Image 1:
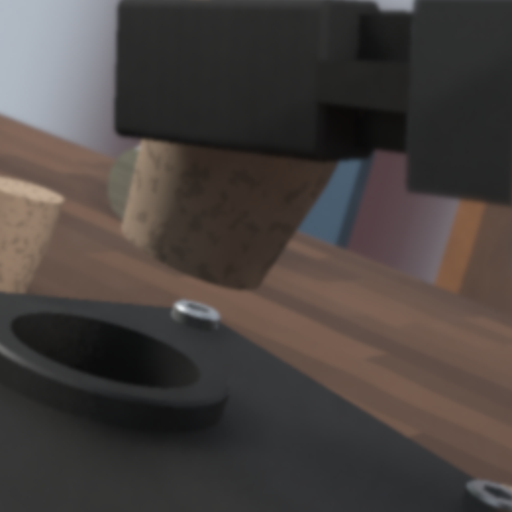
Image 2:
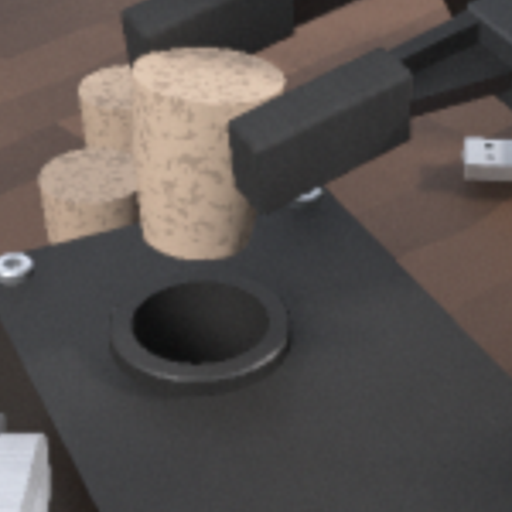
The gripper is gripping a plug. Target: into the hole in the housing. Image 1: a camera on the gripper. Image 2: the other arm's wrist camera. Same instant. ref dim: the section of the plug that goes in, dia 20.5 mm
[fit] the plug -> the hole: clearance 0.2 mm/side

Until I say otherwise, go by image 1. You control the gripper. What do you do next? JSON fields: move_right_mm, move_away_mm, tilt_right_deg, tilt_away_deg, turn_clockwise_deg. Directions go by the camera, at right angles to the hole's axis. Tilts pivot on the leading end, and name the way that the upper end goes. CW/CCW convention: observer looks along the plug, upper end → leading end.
{"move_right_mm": -5.8, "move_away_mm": -1.9, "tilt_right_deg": -7, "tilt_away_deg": 4, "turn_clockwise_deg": 0}
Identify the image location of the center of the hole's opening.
(106, 348)
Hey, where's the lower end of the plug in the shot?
(191, 255)
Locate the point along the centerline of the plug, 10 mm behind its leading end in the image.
(228, 170)
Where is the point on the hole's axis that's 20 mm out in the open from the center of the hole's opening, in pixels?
(159, 167)
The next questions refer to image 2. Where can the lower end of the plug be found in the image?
(196, 234)
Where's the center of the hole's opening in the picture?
(200, 321)
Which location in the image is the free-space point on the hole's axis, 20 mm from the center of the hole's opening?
(196, 209)
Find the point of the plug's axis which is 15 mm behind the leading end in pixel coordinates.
(203, 143)
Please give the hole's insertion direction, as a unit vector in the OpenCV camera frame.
[0.01, 0.85, 0.52]
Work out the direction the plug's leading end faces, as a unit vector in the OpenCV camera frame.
[-0.09, 0.90, 0.43]
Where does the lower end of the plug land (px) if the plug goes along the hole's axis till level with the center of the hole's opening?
(198, 297)
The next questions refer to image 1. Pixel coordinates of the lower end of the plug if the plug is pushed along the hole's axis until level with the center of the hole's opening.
(160, 358)
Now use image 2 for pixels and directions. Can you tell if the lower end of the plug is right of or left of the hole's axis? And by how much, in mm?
0.1 mm left
